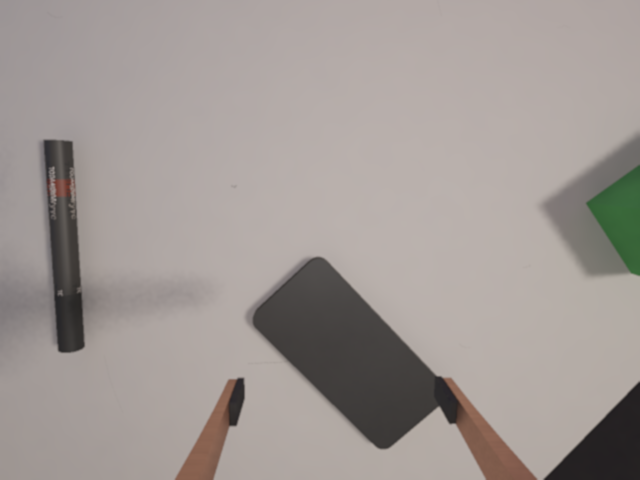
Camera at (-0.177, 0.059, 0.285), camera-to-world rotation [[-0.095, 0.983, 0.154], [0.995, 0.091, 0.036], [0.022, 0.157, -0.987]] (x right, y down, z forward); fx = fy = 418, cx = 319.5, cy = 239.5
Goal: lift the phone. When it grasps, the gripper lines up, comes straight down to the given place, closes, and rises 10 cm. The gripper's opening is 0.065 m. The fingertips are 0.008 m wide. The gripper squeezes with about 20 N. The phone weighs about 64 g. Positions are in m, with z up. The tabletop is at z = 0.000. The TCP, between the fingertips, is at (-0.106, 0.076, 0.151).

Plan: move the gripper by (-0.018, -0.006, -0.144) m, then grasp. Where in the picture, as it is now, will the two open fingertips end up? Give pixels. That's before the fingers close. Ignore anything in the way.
(270, 254) and (366, 254)

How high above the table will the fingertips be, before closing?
0.008 m

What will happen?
The fingers miss it, and close on air.
